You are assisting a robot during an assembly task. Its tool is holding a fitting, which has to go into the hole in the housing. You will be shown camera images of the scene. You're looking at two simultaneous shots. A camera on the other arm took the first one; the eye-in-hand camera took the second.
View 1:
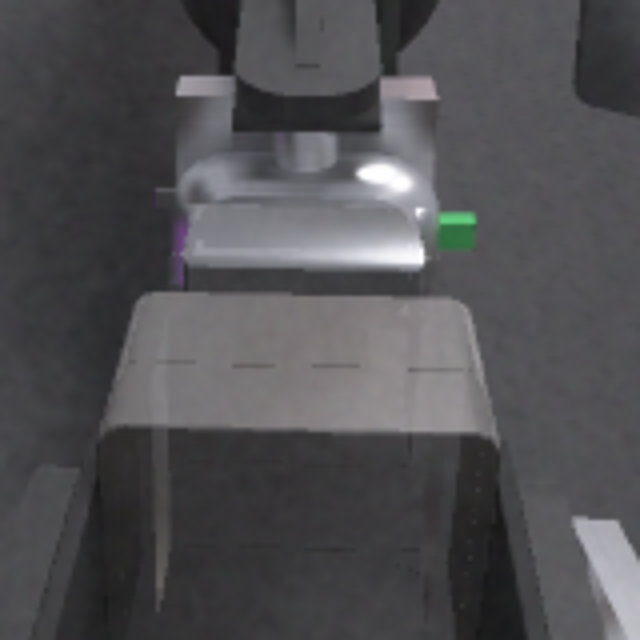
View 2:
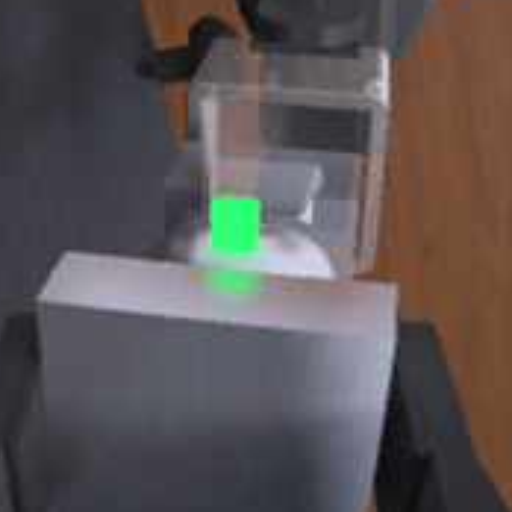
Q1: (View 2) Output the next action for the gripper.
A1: It's lined up and straight, so slide it straight in.
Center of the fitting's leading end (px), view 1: (301, 370)
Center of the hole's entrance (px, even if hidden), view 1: (299, 438)
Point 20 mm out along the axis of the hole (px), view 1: (301, 344)
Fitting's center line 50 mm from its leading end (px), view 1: (304, 200)
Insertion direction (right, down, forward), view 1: [-0.11, 0.40, -0.91]
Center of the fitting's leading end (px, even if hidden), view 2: (271, 222)
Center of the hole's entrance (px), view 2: (282, 182)
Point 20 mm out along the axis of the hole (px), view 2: (267, 241)
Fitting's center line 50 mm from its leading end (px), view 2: (212, 439)
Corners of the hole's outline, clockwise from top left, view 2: (204, 101), (368, 113), (355, 259), (202, 244)
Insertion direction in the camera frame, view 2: [0.28, -0.40, 0.87]
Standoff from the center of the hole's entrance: 14 mm
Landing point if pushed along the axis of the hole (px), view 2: (281, 182)
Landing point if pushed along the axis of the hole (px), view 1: (299, 439)
